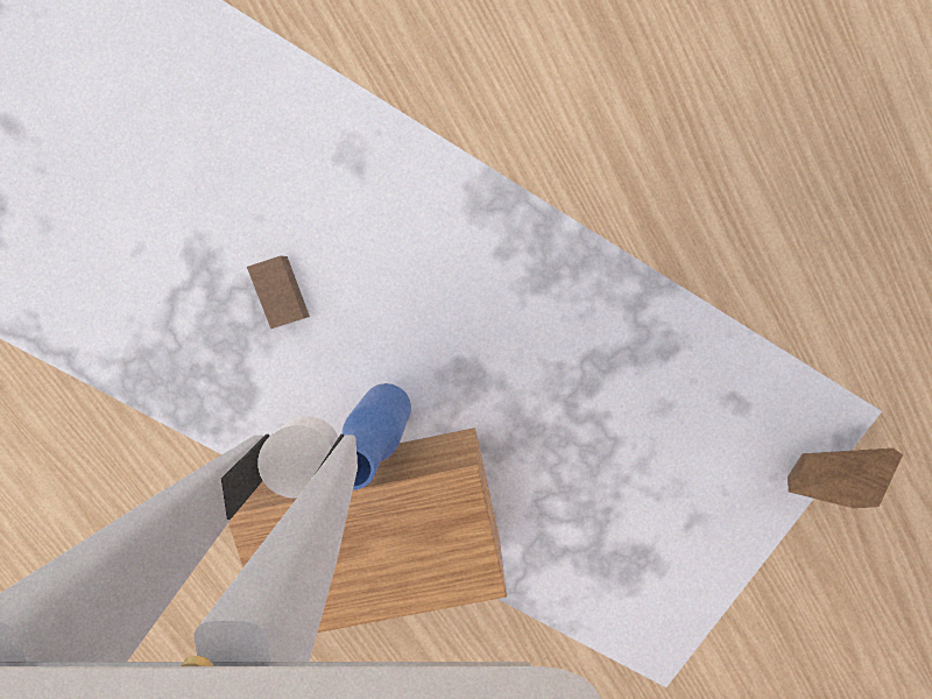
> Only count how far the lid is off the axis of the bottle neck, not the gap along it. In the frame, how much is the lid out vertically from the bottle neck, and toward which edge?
11 mm, toward the top edge
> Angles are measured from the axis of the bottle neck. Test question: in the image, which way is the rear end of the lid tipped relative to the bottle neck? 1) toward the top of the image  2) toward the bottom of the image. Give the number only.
1
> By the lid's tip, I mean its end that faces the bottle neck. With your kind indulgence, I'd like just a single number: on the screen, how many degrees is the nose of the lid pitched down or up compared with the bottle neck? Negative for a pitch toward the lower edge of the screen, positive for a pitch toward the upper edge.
-9.0°
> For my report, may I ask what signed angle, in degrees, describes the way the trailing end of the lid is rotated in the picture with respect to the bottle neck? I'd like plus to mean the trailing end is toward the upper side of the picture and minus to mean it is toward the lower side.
+9.0°
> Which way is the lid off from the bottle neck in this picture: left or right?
left
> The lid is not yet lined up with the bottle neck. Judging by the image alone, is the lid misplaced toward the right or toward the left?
Toward the left
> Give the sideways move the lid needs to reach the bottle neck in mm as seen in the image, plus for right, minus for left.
+14 mm
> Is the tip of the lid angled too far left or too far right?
Too far left
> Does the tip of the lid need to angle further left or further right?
Further right
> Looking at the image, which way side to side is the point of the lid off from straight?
Left
